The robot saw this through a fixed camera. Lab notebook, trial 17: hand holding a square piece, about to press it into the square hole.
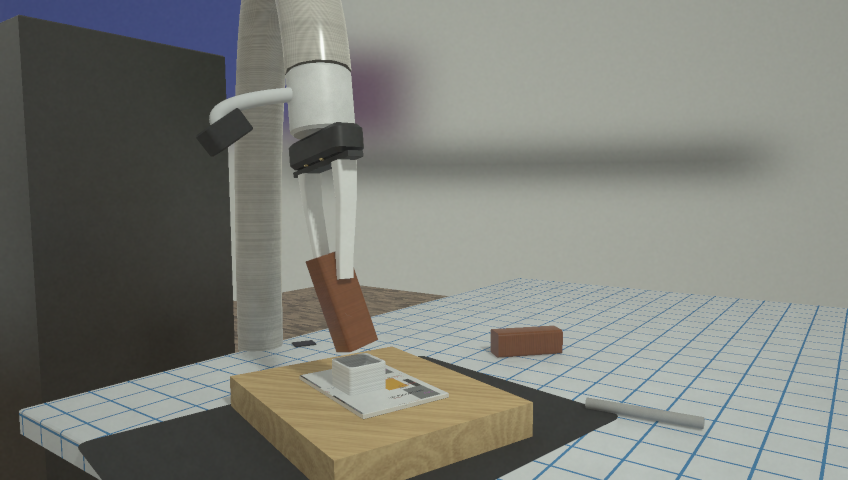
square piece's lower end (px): [357, 345]
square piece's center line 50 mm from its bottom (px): [340, 297]
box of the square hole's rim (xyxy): [334, 353, 382, 367]
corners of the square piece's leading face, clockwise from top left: [334, 352], [363, 339], [379, 338], [350, 352]
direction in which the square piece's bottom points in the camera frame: [0.32, 0.95, 0.04]
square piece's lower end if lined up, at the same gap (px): [358, 345]
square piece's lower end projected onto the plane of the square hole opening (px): [357, 360]
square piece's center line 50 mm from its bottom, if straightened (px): [356, 294]
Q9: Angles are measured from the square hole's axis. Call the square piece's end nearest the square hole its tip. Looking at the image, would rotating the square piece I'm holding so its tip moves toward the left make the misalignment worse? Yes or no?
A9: No
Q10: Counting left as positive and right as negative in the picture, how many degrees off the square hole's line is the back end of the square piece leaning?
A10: 18°
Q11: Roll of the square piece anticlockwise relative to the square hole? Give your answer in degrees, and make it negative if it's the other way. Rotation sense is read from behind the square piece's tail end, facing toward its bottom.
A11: +1
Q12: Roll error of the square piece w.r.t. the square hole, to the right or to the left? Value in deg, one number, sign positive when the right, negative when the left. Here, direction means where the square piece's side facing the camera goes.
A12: +1
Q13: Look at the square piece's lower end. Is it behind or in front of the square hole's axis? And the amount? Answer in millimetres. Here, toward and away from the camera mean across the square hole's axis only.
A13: Hard to tell from this view: somewhere between 8.0 mm in front and 7.0 mm behind. A closer look or another angle would help.
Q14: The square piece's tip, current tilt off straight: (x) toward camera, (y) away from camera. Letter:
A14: x
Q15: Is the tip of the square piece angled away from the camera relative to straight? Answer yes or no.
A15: no
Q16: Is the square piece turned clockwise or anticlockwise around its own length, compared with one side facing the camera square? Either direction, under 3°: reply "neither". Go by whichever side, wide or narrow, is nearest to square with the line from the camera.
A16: anticlockwise
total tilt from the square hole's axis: 18°
